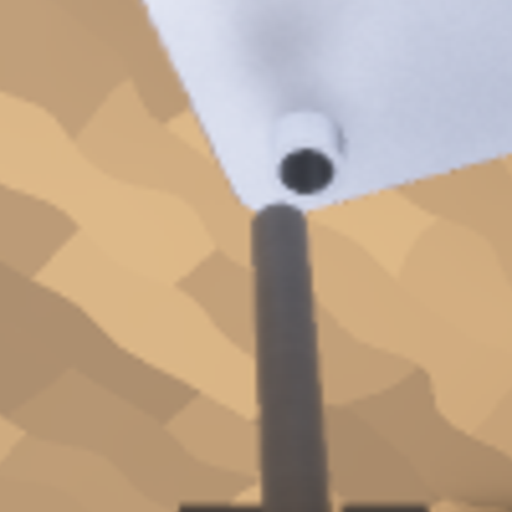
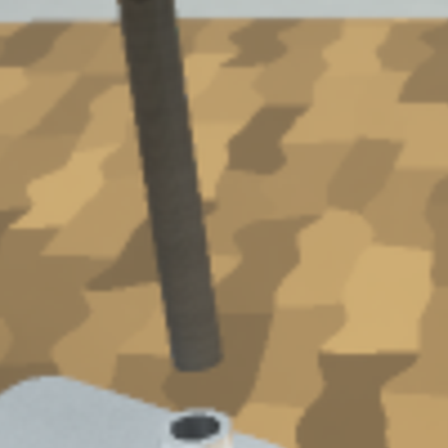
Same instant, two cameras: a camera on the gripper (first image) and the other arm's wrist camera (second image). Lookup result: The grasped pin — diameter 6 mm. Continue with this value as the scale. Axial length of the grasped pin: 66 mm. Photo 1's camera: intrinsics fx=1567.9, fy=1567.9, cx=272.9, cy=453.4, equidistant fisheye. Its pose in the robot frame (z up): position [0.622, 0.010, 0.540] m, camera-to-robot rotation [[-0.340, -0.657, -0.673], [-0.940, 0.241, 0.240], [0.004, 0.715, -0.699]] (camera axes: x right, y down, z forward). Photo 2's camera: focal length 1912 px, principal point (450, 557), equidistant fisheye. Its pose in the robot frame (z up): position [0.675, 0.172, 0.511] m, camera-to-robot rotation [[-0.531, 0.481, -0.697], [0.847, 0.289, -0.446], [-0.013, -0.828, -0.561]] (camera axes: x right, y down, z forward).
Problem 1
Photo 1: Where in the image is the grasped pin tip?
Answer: (279, 226)
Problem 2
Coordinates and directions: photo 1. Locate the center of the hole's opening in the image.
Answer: (306, 171)
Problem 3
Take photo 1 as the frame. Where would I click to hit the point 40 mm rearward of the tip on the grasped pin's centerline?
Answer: (295, 490)
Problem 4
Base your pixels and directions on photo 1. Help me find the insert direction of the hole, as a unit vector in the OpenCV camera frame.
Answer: [0.00, -0.71, 0.70]
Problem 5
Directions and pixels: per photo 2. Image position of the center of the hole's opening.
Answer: (194, 427)
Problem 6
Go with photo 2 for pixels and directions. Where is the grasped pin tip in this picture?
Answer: (197, 359)
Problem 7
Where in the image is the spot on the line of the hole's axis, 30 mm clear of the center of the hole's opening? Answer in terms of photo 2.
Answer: (174, 197)
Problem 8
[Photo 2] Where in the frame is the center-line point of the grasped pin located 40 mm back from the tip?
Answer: (150, 33)
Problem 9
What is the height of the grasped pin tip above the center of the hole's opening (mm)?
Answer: 10.8 mm
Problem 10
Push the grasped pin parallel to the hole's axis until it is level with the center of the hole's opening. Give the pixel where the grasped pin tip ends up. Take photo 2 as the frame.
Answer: (205, 439)
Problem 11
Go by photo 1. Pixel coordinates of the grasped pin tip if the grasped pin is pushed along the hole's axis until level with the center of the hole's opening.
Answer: (278, 168)
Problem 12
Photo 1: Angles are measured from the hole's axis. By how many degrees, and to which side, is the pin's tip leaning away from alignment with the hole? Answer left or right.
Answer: 2 degrees, left
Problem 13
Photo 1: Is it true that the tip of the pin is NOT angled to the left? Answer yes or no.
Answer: no
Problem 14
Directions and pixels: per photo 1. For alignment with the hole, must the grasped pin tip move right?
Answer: Yes
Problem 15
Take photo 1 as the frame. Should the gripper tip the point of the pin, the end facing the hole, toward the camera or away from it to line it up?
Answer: Toward the camera
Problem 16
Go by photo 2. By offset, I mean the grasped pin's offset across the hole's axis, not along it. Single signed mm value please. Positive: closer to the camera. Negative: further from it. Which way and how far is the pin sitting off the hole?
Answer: 3.0
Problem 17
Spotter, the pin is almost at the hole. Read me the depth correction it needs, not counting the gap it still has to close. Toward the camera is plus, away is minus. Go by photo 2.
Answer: -3.0 mm
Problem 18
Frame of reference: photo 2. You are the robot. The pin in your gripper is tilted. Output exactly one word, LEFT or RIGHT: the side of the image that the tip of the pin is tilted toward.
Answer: RIGHT
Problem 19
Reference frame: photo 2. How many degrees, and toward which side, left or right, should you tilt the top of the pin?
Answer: 3 degrees, right
